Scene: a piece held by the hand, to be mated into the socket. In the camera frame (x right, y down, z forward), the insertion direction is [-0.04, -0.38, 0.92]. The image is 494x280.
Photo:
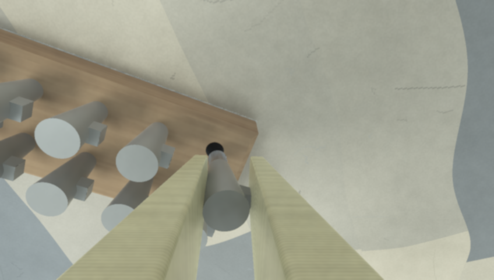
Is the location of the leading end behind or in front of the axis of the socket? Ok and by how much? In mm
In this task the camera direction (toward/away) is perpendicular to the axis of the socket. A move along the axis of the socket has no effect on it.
Behind, 0.3 mm
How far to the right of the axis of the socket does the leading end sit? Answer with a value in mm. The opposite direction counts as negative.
1.2
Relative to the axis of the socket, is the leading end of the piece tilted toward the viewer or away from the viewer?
Away
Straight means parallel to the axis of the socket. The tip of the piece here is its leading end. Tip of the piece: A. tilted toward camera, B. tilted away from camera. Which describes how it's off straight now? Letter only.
B
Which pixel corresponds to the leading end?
(217, 158)
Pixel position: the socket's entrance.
(214, 150)
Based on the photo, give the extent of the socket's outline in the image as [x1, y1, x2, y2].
[205, 142, 223, 158]
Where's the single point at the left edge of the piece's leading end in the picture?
(207, 158)
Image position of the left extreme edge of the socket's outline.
(205, 149)
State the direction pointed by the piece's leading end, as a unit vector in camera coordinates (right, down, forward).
[-0.16, -0.31, 0.94]
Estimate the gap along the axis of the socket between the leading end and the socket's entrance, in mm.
5.8 mm
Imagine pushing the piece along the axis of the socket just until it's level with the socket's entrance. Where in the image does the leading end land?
(218, 151)
